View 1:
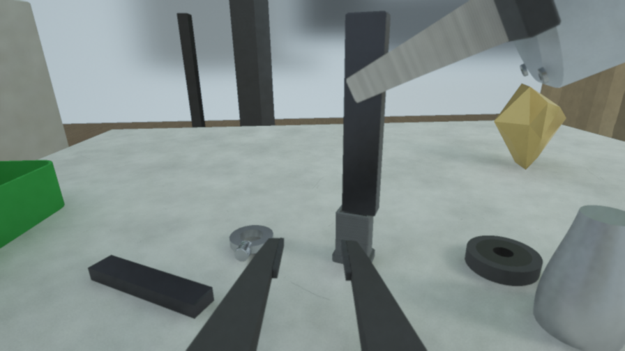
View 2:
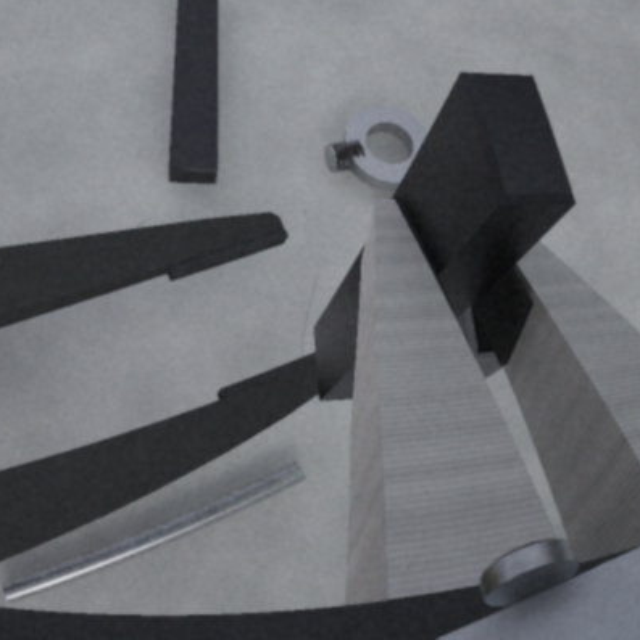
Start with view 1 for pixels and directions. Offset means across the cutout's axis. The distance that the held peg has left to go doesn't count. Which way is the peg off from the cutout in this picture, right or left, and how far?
Right, 3.0 mm

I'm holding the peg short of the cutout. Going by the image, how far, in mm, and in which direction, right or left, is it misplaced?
3.0 mm, right

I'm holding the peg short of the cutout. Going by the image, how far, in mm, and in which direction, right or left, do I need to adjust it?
3.0 mm, left

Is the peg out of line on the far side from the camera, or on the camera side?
On the camera side, 52.0 mm.

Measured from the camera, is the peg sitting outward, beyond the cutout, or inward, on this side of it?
Inward
